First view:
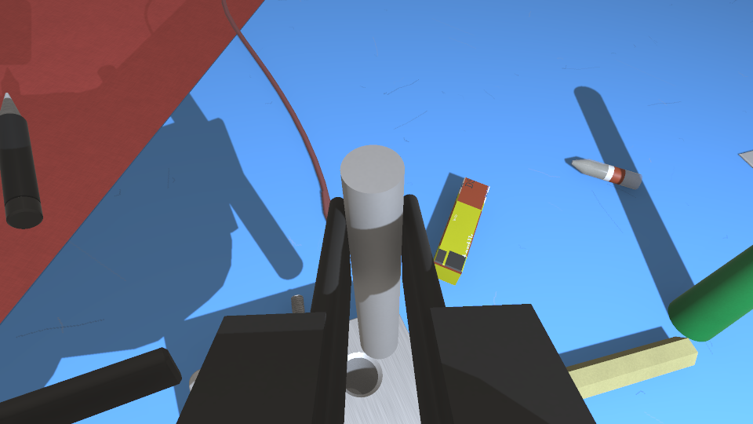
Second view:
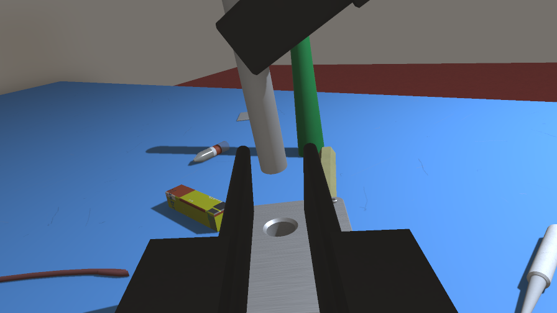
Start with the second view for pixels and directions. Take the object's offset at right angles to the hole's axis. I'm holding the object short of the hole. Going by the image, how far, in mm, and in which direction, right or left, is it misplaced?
1 mm, right
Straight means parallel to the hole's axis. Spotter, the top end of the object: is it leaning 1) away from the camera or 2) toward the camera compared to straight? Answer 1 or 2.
2
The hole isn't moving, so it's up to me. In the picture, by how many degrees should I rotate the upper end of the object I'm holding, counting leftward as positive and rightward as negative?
-3°
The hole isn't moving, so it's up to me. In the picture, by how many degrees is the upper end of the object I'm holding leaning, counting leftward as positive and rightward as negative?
3°
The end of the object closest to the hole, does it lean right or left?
It leans right.
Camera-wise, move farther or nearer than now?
Nearer
